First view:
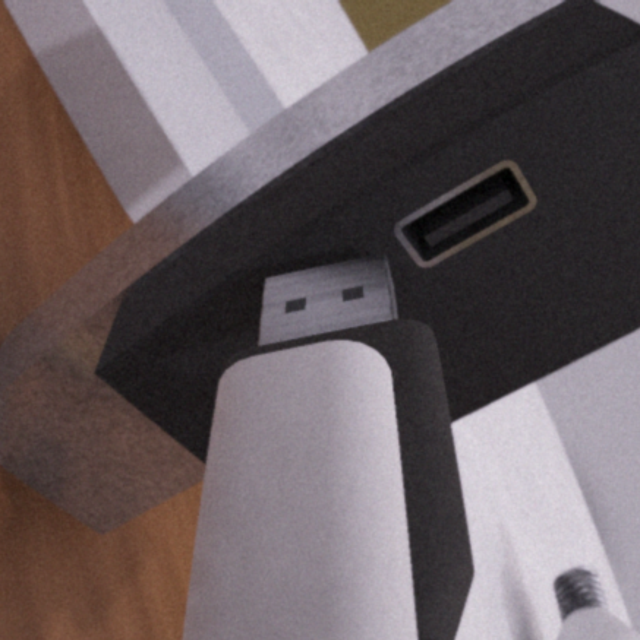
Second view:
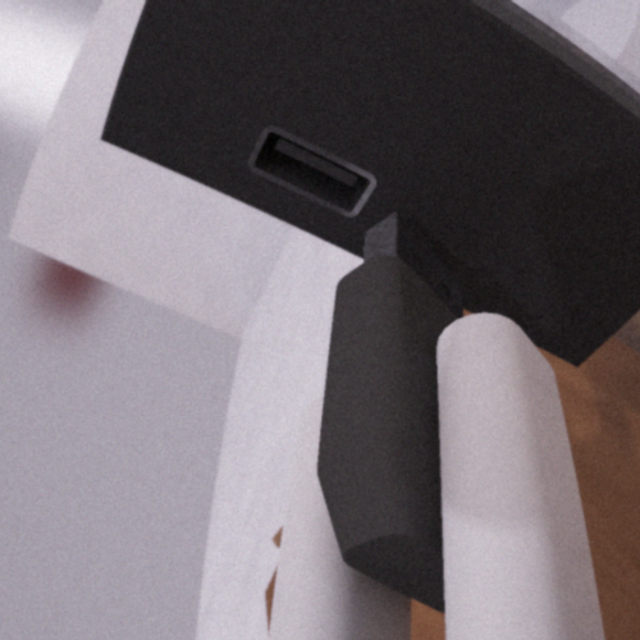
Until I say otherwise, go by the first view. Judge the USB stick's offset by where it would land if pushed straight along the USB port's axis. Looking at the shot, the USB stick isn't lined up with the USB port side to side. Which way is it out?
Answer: Left

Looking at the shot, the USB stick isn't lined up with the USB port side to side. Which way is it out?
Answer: Left

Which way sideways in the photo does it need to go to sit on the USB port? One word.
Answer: right

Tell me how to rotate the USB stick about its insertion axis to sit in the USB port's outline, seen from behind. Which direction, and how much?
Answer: Counterclockwise, 22.0 degrees

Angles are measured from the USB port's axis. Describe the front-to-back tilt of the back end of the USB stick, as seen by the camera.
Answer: Leaning away from the camera

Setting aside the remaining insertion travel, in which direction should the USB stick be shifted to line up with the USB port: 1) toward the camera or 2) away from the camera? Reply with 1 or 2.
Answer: 1

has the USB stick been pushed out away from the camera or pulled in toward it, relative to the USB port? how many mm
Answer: pushed out away from the camera, 3.4 mm

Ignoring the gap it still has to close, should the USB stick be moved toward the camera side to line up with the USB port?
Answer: Yes
